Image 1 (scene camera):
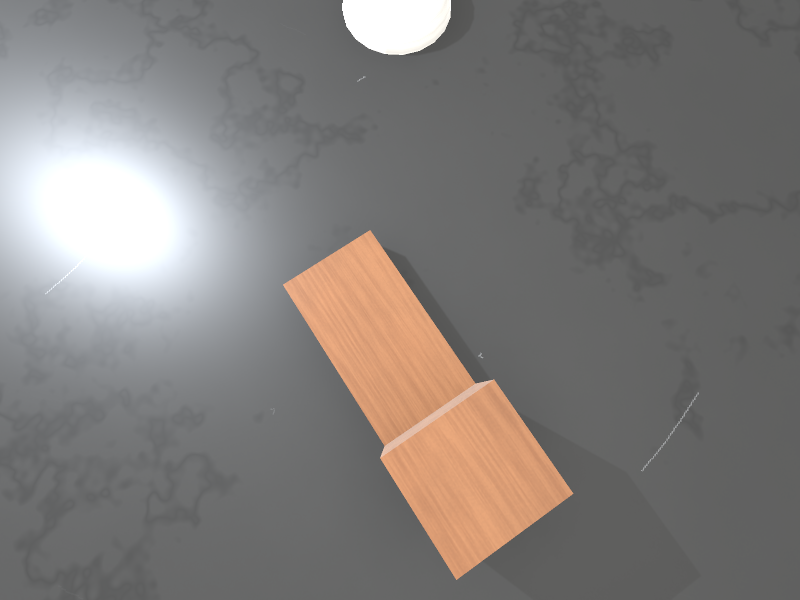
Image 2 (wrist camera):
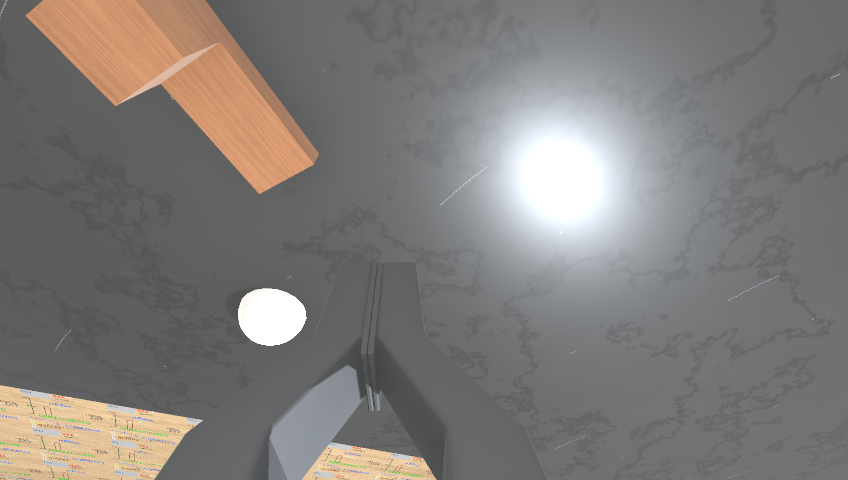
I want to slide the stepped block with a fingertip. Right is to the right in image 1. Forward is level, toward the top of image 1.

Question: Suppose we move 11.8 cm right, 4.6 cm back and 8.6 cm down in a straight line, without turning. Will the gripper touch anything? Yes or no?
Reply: No
